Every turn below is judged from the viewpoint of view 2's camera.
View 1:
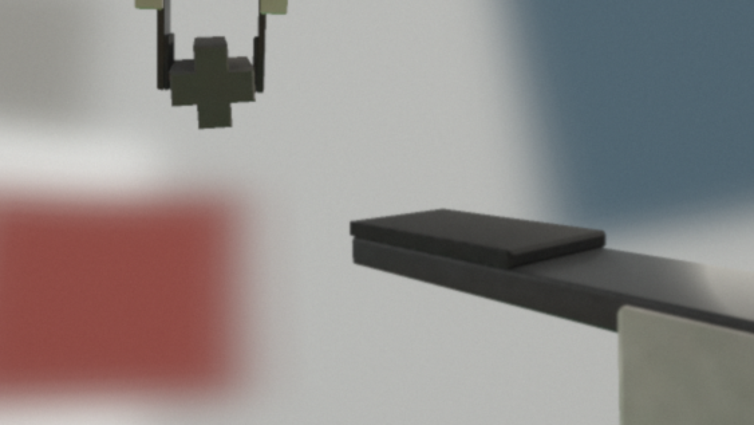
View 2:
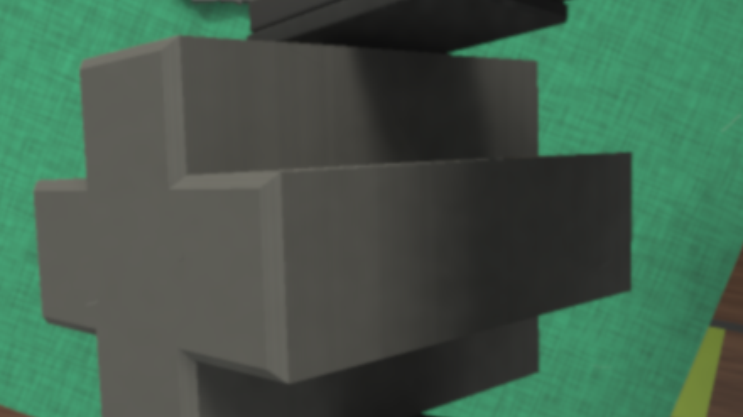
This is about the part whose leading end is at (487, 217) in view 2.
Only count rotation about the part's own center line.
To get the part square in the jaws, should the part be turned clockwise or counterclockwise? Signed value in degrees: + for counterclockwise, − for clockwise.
4
